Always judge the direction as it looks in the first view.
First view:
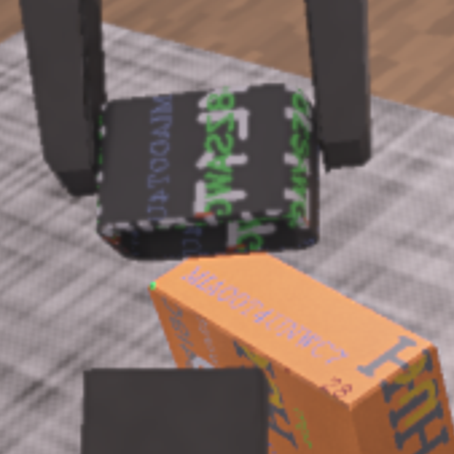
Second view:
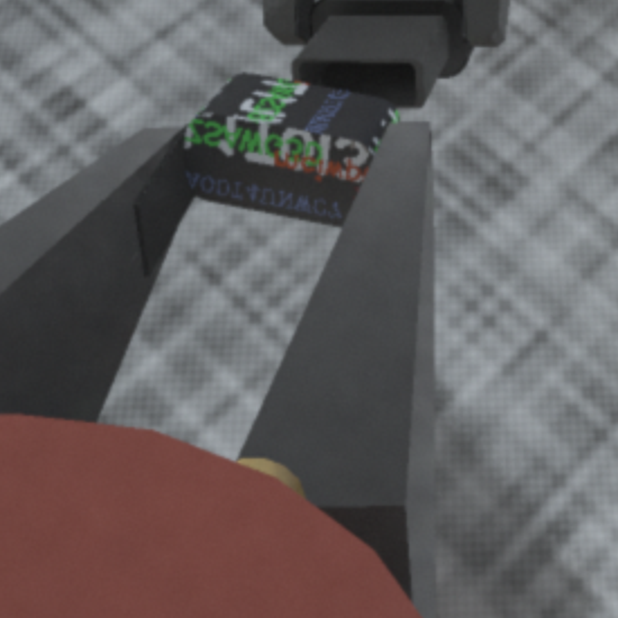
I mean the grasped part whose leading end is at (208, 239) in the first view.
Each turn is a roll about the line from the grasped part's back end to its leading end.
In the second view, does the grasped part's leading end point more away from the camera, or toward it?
Away
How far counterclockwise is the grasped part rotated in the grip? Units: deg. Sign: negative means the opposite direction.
+10.9
